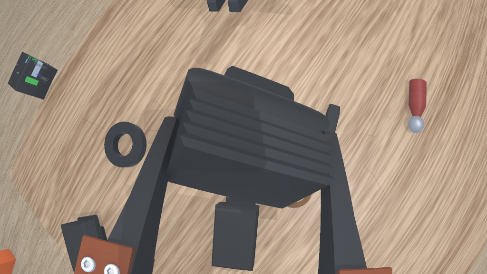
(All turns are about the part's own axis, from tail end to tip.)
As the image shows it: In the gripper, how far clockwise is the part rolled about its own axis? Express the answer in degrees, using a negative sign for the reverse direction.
21
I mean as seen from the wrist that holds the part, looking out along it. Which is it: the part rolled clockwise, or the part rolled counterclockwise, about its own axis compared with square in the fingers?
Clockwise
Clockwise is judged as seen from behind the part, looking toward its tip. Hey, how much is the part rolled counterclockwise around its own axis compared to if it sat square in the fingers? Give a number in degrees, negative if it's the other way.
-21
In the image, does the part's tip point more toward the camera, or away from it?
Away
